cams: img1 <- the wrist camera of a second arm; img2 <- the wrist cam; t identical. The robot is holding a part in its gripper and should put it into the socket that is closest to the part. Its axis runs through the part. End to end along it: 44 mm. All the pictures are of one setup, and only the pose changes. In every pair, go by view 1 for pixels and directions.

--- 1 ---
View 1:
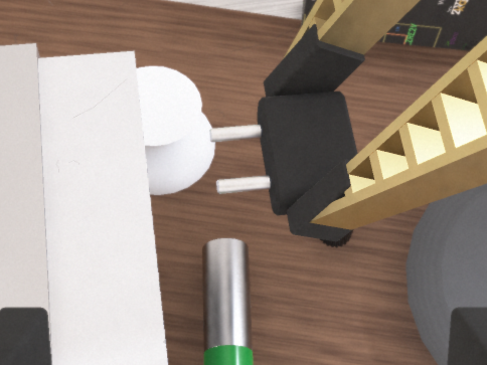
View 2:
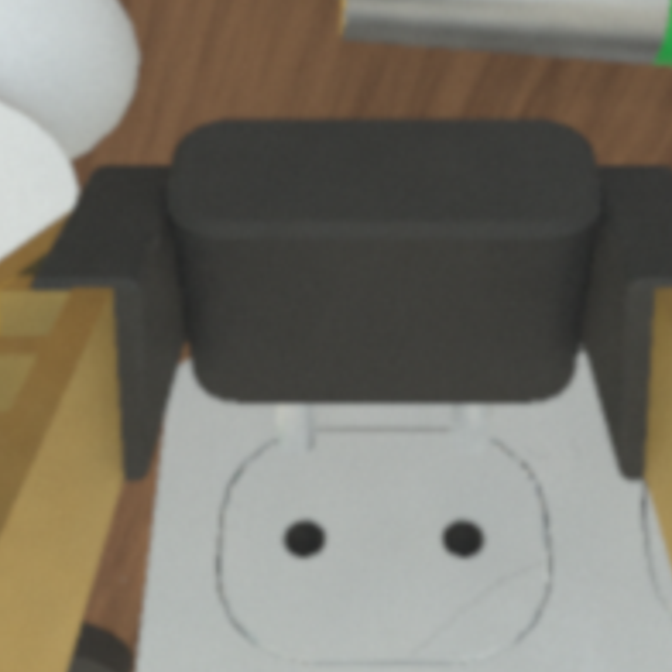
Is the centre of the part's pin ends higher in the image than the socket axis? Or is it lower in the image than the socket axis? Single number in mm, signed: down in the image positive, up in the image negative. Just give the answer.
0.0
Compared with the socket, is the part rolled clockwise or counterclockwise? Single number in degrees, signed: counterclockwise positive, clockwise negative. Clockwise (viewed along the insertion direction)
0.0
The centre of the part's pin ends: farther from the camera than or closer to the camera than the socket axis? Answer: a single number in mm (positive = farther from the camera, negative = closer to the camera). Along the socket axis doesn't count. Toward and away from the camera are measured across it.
0.0
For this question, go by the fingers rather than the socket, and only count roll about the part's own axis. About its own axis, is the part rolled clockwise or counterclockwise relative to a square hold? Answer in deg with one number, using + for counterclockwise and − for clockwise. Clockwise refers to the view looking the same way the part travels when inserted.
0.0
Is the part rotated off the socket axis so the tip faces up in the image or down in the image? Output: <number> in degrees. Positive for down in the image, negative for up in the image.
0.0
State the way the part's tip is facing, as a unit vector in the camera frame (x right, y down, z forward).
[-0.99, 0.11, -0.10]

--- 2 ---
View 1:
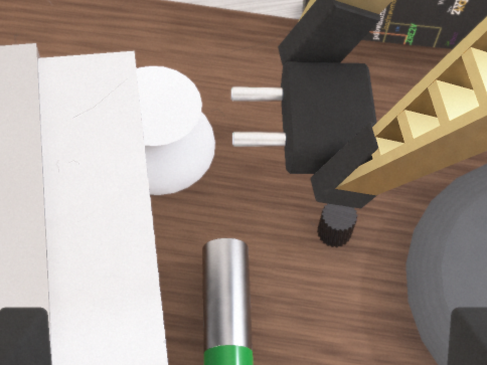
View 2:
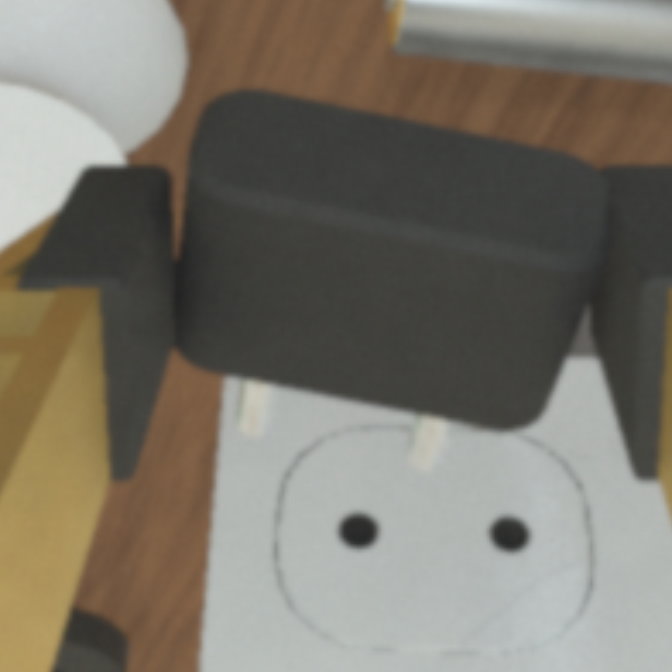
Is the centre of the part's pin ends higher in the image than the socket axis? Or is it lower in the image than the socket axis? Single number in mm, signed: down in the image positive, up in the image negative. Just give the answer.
-13.3
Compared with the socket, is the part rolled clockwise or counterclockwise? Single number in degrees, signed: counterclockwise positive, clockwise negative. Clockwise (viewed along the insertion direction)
-7.5
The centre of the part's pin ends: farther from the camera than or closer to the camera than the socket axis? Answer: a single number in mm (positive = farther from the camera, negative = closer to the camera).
2.6
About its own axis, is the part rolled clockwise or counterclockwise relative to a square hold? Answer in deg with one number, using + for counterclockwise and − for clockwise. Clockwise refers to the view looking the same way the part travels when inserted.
-7.4
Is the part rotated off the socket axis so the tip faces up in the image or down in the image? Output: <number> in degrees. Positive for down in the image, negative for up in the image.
-5.5
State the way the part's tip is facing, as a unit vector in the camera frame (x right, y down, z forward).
[-1.00, 0.00, -0.06]

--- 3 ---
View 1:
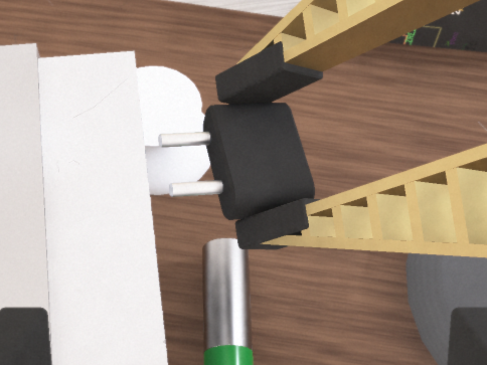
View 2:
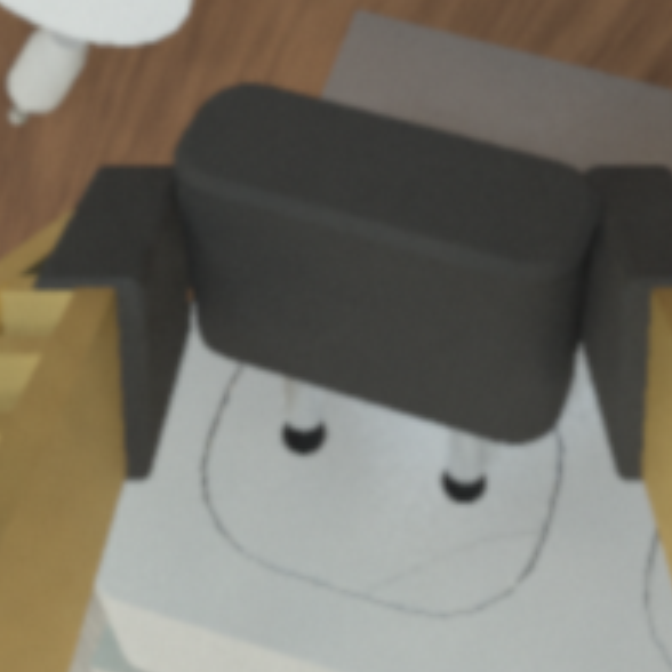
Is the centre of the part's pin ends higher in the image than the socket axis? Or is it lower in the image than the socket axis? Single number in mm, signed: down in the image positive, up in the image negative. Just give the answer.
-0.1
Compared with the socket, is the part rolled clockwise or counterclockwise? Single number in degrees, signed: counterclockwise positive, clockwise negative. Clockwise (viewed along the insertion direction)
-3.4
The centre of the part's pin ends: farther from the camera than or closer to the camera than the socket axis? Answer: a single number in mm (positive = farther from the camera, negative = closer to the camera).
-0.3
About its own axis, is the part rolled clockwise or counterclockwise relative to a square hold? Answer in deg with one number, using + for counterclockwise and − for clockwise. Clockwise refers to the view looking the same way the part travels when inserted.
-20.5
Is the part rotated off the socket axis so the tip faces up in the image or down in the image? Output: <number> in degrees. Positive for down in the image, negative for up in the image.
-1.9
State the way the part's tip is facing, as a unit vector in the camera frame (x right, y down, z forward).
[-0.95, 0.10, -0.29]

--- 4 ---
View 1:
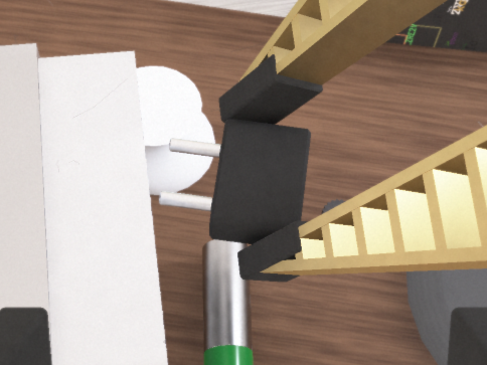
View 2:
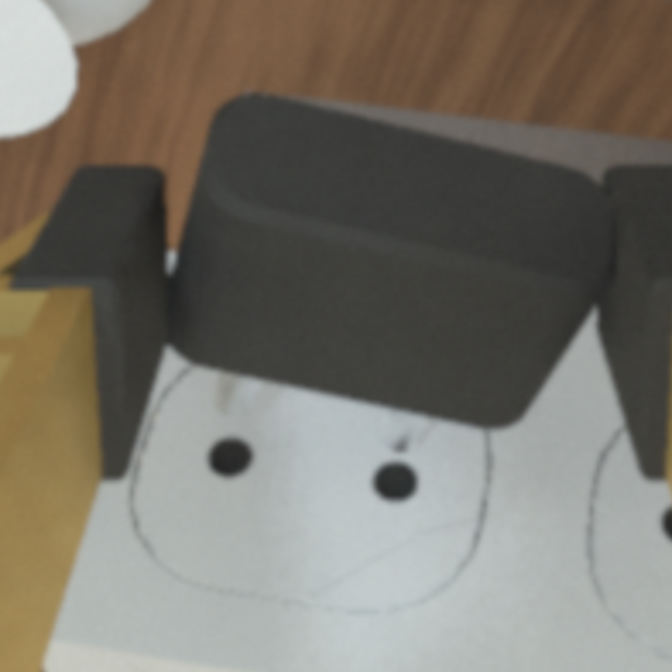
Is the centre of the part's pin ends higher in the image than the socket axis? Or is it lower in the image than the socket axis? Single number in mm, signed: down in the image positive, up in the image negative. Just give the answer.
1.6
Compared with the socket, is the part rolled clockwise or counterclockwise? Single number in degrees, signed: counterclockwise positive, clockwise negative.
4.2
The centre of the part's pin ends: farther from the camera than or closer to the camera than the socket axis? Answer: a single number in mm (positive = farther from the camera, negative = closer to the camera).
2.7
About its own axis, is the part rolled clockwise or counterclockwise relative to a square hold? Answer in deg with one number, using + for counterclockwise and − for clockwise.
-5.8
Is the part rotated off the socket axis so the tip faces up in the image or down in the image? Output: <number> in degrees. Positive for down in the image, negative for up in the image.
-12.7
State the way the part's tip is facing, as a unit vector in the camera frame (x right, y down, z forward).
[-0.99, -0.13, 0.00]

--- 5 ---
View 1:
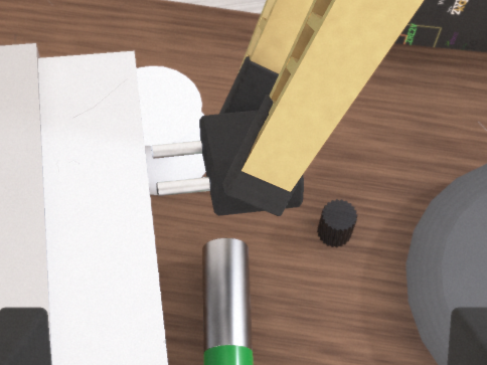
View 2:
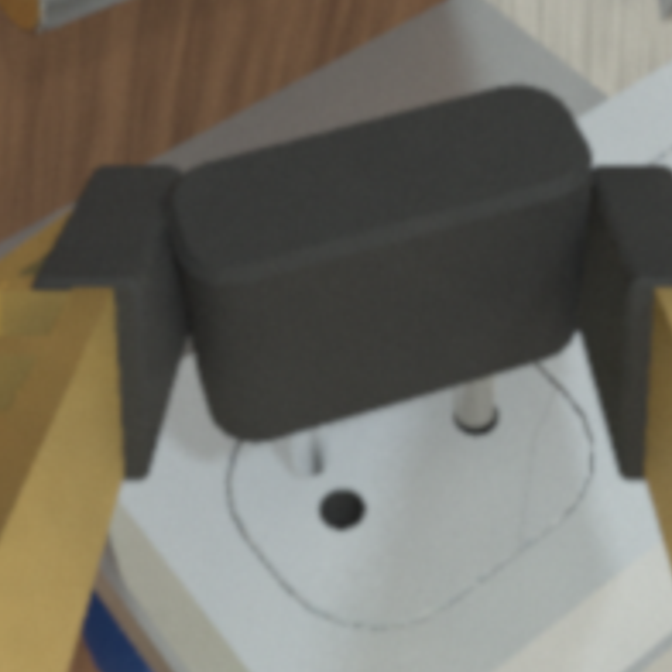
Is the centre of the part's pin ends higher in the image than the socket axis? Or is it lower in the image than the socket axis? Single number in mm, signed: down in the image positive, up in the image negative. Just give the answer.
1.2
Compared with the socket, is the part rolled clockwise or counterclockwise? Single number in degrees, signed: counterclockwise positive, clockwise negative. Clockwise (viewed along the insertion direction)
-19.8
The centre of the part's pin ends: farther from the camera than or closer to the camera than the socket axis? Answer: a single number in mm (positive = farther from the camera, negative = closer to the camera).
2.3
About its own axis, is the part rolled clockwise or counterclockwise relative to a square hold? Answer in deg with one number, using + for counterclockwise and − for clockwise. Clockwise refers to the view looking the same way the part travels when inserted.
18.1
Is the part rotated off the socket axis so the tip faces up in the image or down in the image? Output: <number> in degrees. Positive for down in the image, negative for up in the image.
0.7
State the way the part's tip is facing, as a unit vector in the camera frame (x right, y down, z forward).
[-0.99, 0.12, -0.11]
